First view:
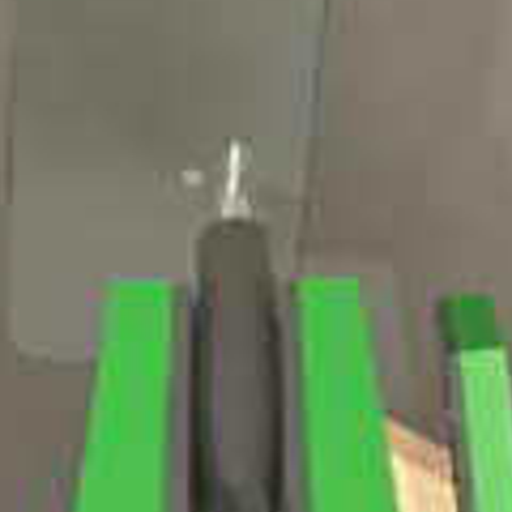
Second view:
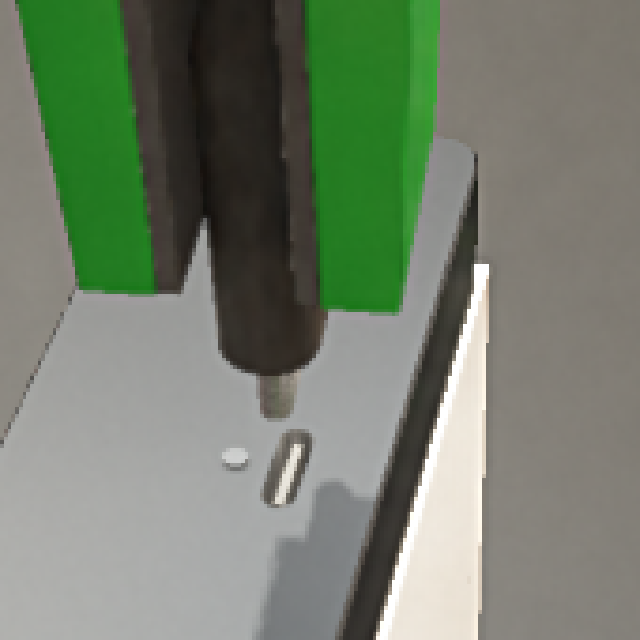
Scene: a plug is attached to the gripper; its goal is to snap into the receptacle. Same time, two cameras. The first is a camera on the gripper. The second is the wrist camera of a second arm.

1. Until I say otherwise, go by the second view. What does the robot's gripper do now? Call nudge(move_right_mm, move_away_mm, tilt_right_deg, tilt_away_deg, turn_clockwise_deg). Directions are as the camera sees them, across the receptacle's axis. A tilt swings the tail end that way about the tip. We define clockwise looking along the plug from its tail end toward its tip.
nudge(0.0, 0.0, 0, 1, 5)
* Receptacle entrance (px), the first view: (233, 176)
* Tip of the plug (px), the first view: (235, 228)
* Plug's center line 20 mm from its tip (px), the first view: (236, 364)
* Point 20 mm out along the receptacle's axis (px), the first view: (236, 297)
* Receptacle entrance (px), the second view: (287, 467)
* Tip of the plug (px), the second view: (283, 383)
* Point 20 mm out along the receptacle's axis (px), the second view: (275, 277)
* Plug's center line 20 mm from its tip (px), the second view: (267, 178)
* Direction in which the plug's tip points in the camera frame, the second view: [-0.03, 0.70, 0.71]
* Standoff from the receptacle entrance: 9.2 mm
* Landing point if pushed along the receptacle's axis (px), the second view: (288, 467)
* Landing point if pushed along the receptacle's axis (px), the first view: (234, 176)
